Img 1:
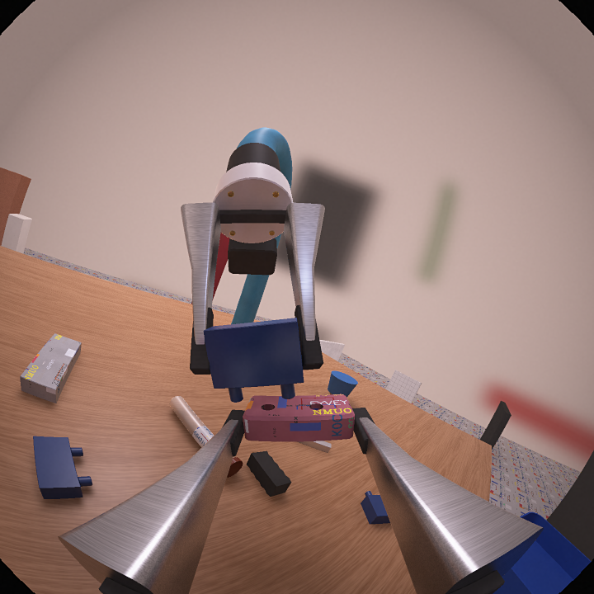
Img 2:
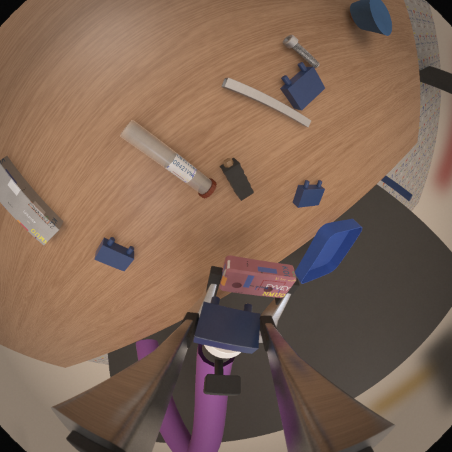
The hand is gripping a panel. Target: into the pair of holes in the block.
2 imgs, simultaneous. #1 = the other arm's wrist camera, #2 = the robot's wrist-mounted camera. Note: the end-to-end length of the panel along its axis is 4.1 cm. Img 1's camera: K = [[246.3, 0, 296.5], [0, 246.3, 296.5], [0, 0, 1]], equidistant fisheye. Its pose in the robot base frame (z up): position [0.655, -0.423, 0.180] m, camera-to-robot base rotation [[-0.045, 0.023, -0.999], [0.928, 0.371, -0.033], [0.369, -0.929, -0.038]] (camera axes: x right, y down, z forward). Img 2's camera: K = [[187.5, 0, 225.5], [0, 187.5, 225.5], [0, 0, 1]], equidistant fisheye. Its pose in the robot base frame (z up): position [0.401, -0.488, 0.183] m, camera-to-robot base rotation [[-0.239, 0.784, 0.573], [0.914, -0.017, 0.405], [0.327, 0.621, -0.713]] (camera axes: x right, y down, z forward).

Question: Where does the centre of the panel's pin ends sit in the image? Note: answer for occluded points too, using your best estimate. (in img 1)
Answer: (262, 398)
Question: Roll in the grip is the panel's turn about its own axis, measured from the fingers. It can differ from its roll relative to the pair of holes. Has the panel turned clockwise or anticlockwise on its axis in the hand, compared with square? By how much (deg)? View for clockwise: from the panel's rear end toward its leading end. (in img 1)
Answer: clockwise, 11 degrees
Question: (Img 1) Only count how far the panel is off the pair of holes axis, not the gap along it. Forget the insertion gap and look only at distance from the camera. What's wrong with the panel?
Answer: Too close to the camera.
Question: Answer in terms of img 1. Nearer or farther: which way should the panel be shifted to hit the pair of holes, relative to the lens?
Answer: Farther
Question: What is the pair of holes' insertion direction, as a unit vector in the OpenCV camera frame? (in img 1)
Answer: [0.02, 1.00, 0.03]
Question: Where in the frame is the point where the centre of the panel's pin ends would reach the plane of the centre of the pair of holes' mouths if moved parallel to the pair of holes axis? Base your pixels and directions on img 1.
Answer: (263, 415)
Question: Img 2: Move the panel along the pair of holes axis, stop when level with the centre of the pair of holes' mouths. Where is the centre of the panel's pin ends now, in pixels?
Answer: (232, 291)
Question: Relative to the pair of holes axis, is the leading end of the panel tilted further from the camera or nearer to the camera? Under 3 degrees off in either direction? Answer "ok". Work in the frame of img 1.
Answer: ok
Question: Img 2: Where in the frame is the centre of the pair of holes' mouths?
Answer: (252, 287)
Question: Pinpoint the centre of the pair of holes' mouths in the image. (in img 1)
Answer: (292, 407)
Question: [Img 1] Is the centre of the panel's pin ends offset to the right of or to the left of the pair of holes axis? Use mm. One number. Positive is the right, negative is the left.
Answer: -16
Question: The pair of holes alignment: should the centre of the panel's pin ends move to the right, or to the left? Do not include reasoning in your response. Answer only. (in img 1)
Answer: right
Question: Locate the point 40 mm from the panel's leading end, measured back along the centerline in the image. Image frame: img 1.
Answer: (251, 325)
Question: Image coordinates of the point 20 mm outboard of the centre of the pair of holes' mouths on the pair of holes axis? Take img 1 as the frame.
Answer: (291, 375)
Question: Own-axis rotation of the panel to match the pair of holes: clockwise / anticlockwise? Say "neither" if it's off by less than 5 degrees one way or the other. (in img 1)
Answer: neither
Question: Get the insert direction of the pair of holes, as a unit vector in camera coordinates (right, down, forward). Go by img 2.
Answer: [0.05, -0.59, 0.81]
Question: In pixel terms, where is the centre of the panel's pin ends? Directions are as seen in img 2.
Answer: (232, 301)
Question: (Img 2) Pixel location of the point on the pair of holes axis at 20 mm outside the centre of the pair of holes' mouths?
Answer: (253, 307)
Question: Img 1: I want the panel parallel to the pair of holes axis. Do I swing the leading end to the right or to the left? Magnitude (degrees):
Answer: left, 6 degrees
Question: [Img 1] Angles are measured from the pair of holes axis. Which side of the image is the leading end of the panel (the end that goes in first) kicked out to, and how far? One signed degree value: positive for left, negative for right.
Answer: -6°
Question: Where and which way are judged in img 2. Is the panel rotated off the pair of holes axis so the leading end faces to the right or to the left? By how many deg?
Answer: right, 5 degrees
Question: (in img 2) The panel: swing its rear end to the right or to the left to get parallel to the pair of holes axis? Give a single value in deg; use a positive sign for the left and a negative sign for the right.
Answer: -5
